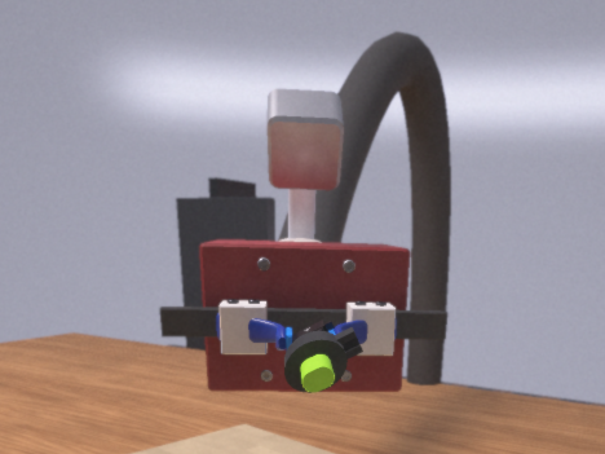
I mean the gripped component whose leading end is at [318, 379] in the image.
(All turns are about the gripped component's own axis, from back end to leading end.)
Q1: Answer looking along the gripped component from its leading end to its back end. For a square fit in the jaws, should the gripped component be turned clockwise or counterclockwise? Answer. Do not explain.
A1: Clockwise

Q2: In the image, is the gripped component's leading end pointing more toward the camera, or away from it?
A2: Toward

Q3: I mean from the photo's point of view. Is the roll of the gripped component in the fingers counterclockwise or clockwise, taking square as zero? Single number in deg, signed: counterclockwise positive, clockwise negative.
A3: 27
